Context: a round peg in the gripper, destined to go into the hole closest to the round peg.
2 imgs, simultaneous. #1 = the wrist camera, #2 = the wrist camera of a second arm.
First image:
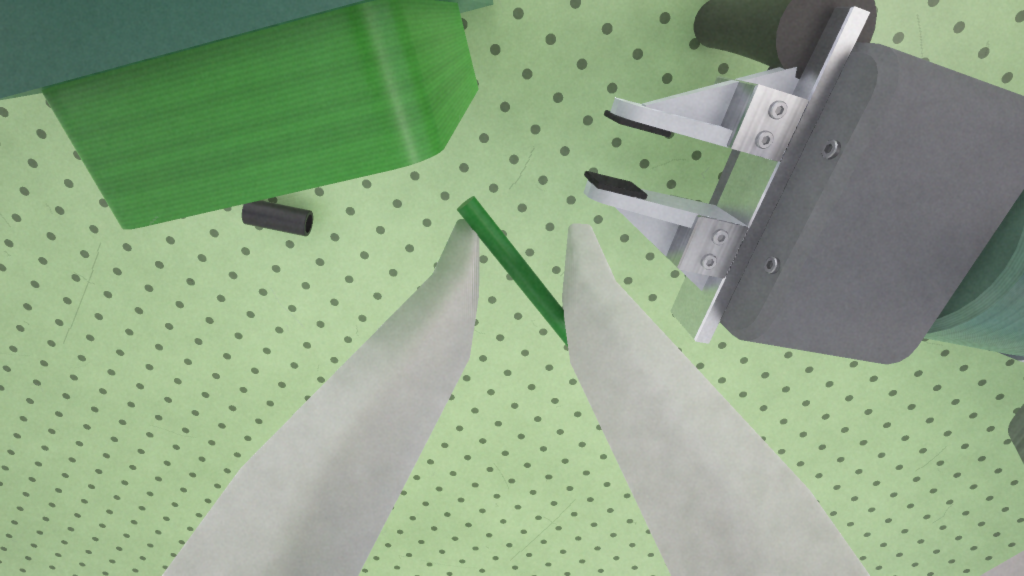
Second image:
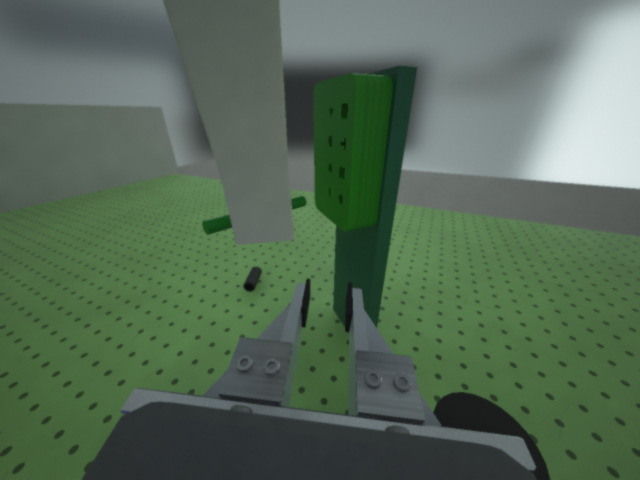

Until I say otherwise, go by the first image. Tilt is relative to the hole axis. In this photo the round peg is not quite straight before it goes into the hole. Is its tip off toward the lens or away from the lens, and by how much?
Away from the lens, 7°
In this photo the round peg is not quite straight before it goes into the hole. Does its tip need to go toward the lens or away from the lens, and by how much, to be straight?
Toward the lens, 7°
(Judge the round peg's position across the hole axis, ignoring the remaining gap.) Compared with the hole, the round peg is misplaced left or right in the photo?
Right
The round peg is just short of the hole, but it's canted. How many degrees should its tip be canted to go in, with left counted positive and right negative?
-23°
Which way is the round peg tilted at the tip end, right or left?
Left
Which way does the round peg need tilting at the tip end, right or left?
Right
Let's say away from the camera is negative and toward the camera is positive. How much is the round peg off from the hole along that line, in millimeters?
+2.6 mm
